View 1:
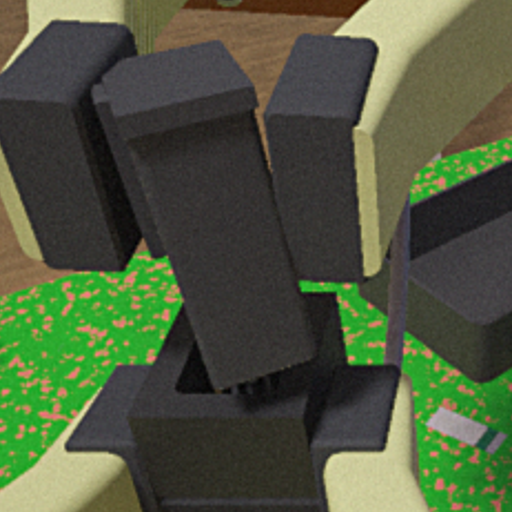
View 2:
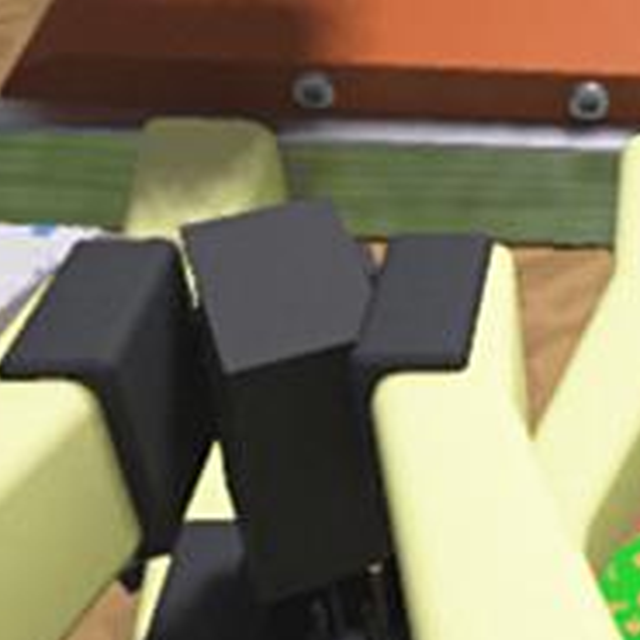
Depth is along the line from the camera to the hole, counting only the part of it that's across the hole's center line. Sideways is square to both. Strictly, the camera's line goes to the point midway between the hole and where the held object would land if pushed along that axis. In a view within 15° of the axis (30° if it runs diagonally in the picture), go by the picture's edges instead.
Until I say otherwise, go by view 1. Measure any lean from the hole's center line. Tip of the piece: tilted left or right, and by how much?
Right by 2°
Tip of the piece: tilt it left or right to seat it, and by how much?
Left by 2°
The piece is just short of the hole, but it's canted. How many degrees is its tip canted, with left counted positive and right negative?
-2°
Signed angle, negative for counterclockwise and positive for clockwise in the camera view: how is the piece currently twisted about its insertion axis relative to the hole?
-27°
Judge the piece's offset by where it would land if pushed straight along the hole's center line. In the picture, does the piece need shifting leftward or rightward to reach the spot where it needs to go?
It needs shifting leftward.
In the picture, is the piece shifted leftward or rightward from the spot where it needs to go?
It's shifted rightward.
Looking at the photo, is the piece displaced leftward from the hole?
No
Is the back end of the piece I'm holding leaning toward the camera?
No.
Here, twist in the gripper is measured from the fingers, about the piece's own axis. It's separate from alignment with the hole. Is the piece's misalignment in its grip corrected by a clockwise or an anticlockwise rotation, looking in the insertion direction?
Clockwise
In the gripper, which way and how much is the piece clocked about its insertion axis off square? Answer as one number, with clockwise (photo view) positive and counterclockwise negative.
-26°
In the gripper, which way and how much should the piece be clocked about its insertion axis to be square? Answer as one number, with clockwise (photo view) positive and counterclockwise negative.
26°
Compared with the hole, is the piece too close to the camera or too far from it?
Too close
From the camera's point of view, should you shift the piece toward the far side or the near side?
The far side
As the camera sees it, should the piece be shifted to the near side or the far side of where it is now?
the far side
